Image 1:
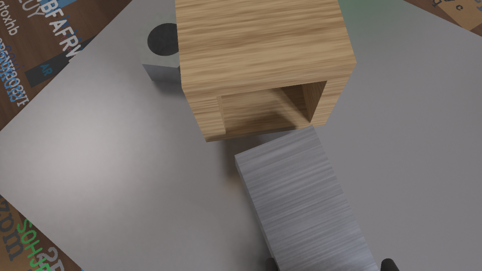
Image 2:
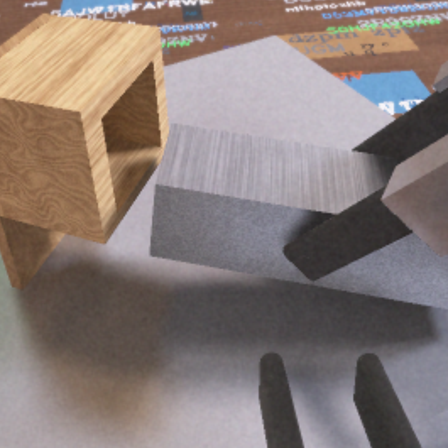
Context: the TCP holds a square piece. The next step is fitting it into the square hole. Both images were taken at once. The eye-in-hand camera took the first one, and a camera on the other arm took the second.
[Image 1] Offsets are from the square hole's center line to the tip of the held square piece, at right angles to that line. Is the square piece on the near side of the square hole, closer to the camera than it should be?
No
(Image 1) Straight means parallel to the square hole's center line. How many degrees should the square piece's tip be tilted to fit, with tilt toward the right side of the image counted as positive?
13°
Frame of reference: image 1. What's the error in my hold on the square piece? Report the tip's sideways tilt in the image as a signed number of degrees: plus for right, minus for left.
-13°
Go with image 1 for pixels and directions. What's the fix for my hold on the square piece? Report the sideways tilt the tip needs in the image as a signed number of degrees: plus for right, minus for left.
13°
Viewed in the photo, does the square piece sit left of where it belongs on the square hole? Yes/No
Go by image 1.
Yes
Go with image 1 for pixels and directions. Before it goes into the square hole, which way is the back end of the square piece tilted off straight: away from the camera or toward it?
The back end is tilted 10° away from the camera.
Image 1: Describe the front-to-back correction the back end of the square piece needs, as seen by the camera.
Leaning toward the camera
